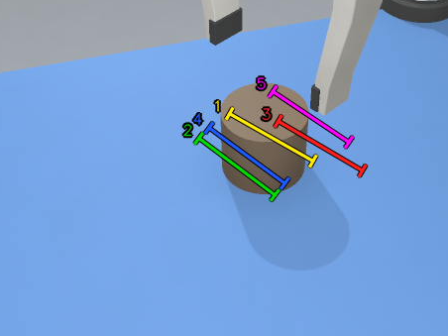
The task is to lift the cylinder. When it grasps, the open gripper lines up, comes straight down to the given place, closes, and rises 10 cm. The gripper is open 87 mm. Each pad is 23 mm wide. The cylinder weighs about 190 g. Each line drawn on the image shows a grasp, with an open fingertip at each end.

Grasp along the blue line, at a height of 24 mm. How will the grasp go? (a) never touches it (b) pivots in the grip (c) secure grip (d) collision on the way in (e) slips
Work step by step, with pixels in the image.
Open fingertips: (209, 127) and (284, 183)
Way in: clear.
The fingers overlap it by 34 mm from their tips.
Width at the pads: 66 mm
Once gripped, the pads press on it about 15° from head-on.
Weight: about 190 g
Center of mass: (264, 138), 21 mm horizontally from the middle of where it's gripped
The pads can hold that.
Answer: c
